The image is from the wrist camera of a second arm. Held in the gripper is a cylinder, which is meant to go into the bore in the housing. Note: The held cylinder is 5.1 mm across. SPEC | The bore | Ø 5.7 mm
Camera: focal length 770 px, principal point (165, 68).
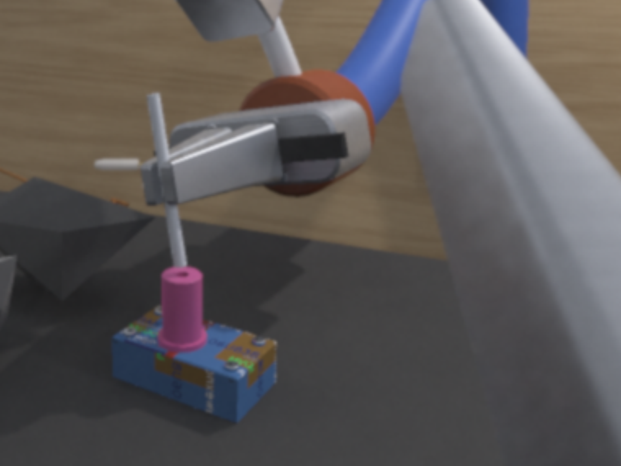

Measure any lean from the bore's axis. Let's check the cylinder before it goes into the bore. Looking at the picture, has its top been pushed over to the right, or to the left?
Left

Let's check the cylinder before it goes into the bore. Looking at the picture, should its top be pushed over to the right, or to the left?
Right

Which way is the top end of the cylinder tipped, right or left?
It's tipped left.

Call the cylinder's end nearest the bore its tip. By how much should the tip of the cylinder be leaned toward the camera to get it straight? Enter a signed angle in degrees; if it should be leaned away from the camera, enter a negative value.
-8.9°
